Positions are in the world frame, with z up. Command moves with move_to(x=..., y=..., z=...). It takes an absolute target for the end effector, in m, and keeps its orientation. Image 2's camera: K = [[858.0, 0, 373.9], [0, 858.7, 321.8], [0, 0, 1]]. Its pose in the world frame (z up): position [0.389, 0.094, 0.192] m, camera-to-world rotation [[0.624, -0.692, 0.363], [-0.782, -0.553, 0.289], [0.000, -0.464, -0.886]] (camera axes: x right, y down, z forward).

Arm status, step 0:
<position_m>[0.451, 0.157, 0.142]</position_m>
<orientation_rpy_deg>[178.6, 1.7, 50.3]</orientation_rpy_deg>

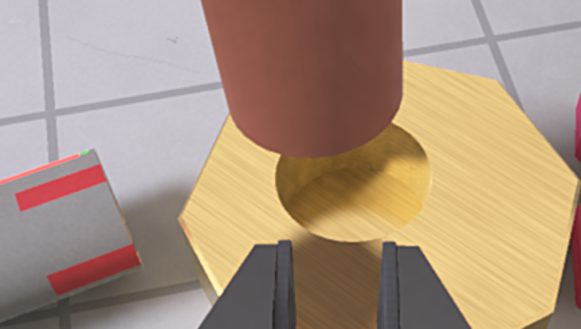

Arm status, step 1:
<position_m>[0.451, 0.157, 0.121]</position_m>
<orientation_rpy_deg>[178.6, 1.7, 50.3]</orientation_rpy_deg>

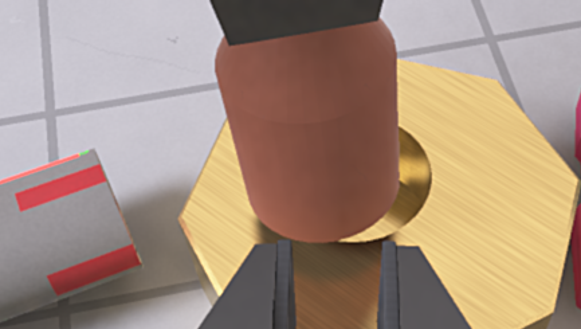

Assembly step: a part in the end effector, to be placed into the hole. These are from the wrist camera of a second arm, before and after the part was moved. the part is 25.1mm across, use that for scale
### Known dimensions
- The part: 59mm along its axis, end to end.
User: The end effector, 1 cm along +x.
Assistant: move_to(x=0.461, y=0.157, z=0.121)

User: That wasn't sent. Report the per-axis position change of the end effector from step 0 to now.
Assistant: [0.000, 0.000, -0.021]
